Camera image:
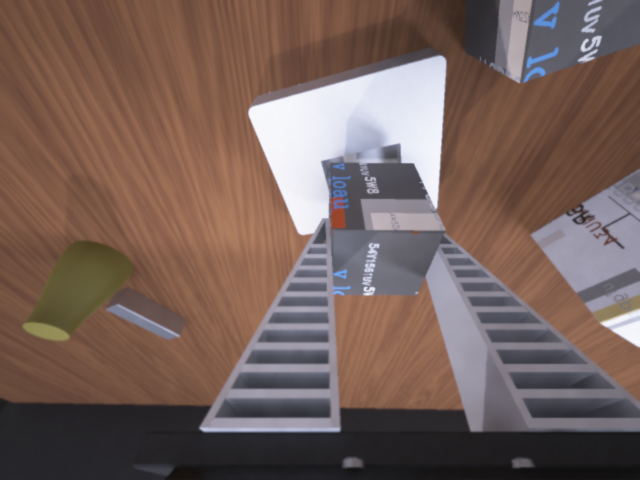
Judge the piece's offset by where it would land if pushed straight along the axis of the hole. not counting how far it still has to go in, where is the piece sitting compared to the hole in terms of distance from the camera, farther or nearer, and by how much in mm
nearer, 1.0 mm
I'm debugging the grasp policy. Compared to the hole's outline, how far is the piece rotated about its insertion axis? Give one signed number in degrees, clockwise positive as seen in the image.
14°
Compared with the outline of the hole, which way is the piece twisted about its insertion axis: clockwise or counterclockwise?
It's twisted clockwise.
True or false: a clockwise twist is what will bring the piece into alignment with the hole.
False
